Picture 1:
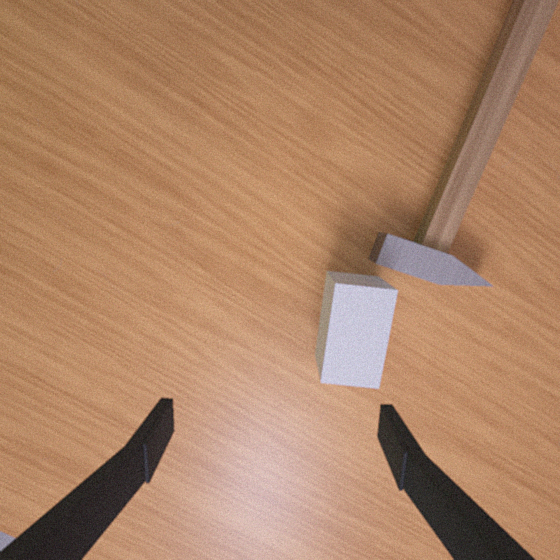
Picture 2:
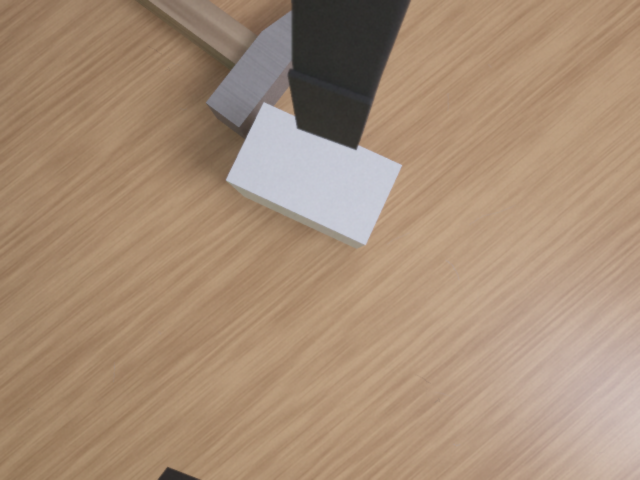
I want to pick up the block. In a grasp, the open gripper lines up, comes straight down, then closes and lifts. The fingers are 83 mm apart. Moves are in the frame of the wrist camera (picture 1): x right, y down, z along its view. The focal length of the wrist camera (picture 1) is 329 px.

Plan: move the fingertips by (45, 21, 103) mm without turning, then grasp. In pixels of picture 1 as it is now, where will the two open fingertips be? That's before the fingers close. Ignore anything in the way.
(283, 385) and (398, 388)

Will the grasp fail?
Yes.
